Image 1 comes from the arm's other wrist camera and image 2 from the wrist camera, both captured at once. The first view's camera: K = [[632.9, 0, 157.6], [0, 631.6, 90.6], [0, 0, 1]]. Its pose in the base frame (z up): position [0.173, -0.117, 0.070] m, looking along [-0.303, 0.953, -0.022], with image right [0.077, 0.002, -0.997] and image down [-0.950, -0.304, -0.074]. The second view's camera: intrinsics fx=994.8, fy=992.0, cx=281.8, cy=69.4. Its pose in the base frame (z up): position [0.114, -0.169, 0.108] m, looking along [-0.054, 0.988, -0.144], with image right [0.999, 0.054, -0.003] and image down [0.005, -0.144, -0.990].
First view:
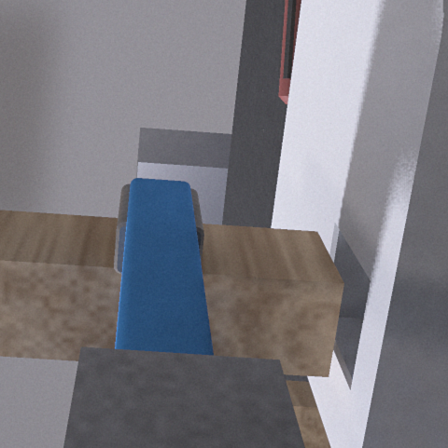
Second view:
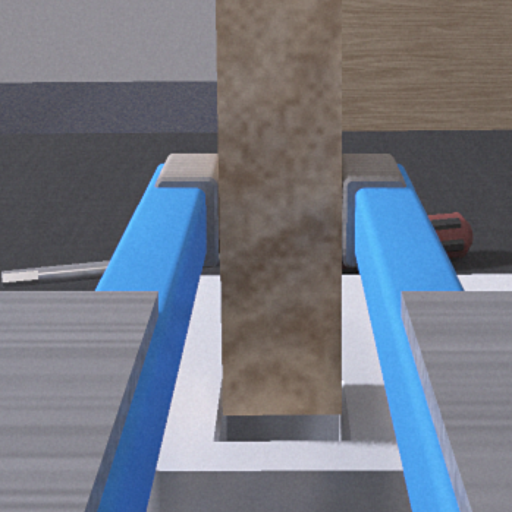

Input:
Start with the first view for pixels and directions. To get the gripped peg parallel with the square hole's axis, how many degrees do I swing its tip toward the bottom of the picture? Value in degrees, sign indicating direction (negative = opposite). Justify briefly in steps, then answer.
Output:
Tip at [322, 300]
50 mm back along its center line: [43, 281]
If it were straight, that would be at [42, 281]
The difference has a component of 0.4 px toward the bottom of the picture
At about 5.91 px/mm, that's 0.4 / 5.91 = 0.1 mm
Its back end leans asin(0.1 / 50) = 0° that way
Answer: 0
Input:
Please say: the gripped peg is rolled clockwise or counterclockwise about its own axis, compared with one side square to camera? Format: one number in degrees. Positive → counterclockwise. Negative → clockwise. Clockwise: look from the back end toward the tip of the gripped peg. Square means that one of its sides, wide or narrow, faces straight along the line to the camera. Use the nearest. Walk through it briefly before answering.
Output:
Across its tip, its midline runs from [316, 343] to [329, 255]
Square to the camera, that would run from [323, 354] to [322, 248]
So it's rolled about 32° clockwise
Answer: -32
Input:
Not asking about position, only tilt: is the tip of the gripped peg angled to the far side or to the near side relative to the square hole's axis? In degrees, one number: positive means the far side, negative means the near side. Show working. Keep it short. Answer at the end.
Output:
If it were straight, the gripped peg would be seen about 74° from end-on
It's seen about 74° from end-on
Its back end leans 74 - 74 = 0°
Answer: 0
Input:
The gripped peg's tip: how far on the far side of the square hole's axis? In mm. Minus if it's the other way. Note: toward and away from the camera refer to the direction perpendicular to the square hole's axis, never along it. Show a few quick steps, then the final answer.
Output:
The first view: tip at [322, 300], square hole at [342, 300]
The second view: tip at [282, 387], square hole at [282, 408]
Let g be the gap along the axis, d the offset away from the first view's camera, and s the offset downward in the first view
s ≈ 0.1 mm
In the first view it looks 3.3 mm out along the axis: 0.95 g + 0.31 d = 3.3
In the second view it looks 0.0 mm across the axis (right is positive): -0.53 d - 0.85 s = 0.0
Solving: g = 3.5 mm, d = -0.2 mm
Answer: -0.2
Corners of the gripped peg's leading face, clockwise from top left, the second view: [229, 364], [335, 363], [341, 414], [222, 415]
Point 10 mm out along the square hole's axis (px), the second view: [282, 349]
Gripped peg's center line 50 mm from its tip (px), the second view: [279, 78]
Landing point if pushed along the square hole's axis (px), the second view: [282, 408]
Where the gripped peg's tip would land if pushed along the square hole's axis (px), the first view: [342, 301]
